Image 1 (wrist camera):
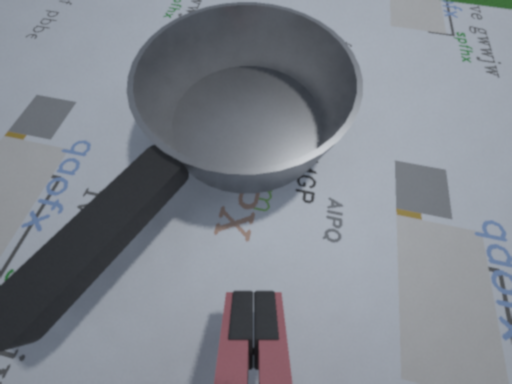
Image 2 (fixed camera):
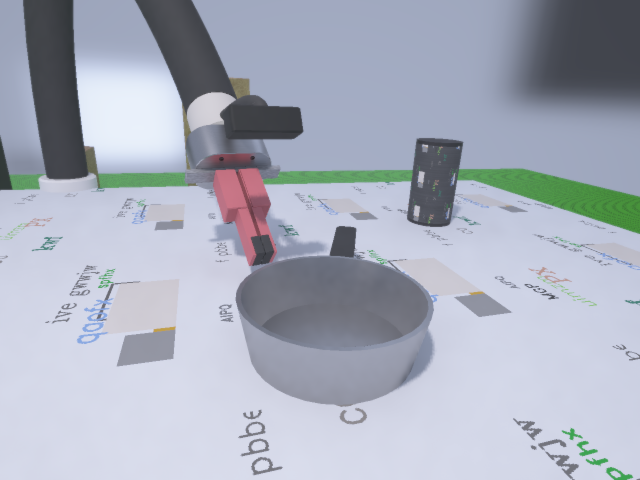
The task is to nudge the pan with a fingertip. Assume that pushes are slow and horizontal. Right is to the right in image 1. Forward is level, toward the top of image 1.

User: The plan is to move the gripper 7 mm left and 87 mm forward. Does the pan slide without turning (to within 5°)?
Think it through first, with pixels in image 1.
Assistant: The push goes from (253, 306) to (242, 149).
In image 1, it goes mostly up.
The center of mass is at (241, 113). Projected to the push's height, it's at (240, 106).
The push's line passes through the center of mass.
Pushing up, through the center of mass, slides it with almost no turn.
Answer: Yes

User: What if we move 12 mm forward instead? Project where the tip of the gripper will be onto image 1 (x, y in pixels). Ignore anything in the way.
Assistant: (253, 280)
